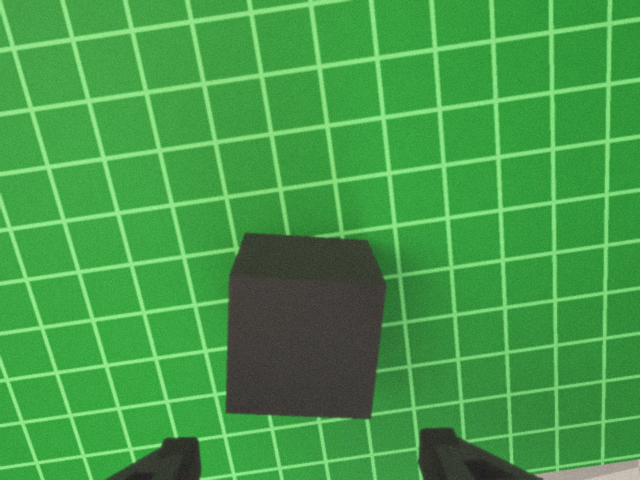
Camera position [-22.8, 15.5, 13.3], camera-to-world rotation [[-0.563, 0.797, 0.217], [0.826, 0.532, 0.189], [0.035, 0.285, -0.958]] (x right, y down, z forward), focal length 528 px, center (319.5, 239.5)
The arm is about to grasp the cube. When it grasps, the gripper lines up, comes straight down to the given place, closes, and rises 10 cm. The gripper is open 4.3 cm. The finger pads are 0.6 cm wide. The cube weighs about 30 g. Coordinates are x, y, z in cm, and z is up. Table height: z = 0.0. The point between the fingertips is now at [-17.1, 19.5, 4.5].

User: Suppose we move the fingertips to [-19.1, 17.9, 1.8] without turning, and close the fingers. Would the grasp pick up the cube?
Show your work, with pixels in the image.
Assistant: Open fingertips: [205, 280] and [390, 275]
Their height above the table: 1.8 cm
Way in: clear.
The fingers overlap it by 1.4 cm from their tips.
Width at the pads: 3.2 cm
Once gripped, the pads press on it head-on.
Weight: about 30 g
Center of mass: [303, 318], 1.1 cm horizontally from the middle of where it's gripped
The pads can hold that.
Answer: Yes
